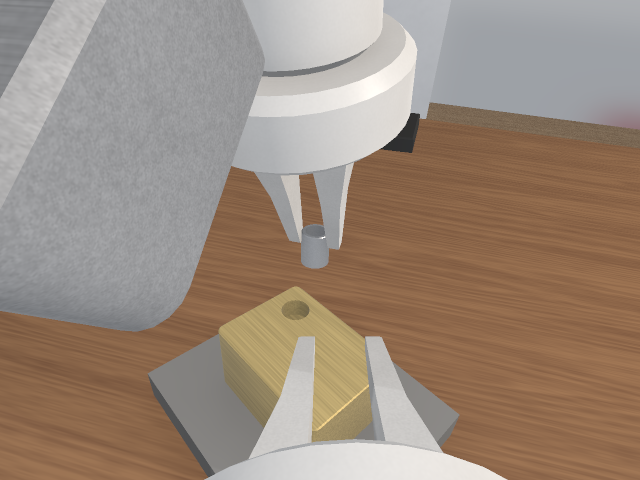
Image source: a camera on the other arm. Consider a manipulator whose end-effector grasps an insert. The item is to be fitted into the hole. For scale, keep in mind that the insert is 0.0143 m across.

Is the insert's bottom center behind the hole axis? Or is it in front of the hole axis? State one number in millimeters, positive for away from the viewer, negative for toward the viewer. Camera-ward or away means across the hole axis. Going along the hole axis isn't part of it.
5.2

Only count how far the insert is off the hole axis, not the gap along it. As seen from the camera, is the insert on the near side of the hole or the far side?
far

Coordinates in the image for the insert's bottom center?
[314, 260]

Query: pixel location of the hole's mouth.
[295, 309]

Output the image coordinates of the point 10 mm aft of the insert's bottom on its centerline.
[315, 244]

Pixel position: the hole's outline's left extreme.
[281, 309]

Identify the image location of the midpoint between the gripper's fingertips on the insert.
[315, 242]

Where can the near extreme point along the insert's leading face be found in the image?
[314, 268]

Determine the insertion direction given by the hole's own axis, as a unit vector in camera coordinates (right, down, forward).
[-0.07, 0.82, 0.57]

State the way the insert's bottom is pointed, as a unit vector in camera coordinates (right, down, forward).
[-0.05, 0.85, 0.52]

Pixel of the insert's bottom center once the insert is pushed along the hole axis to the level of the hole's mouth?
[311, 303]

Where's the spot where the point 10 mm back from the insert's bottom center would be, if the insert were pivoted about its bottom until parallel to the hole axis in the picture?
[315, 244]
